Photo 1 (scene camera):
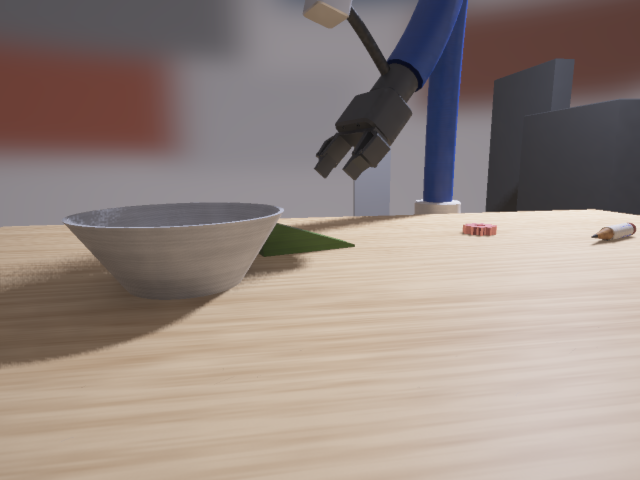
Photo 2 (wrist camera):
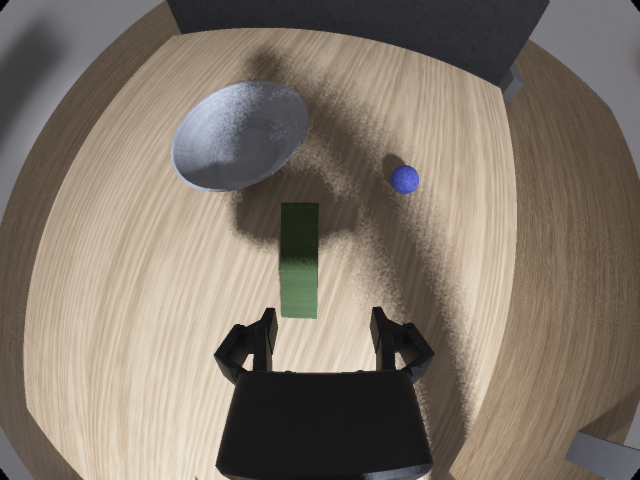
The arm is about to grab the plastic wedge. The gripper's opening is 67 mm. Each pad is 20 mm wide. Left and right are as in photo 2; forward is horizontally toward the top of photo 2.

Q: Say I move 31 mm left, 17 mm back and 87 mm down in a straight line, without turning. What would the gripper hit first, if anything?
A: The table
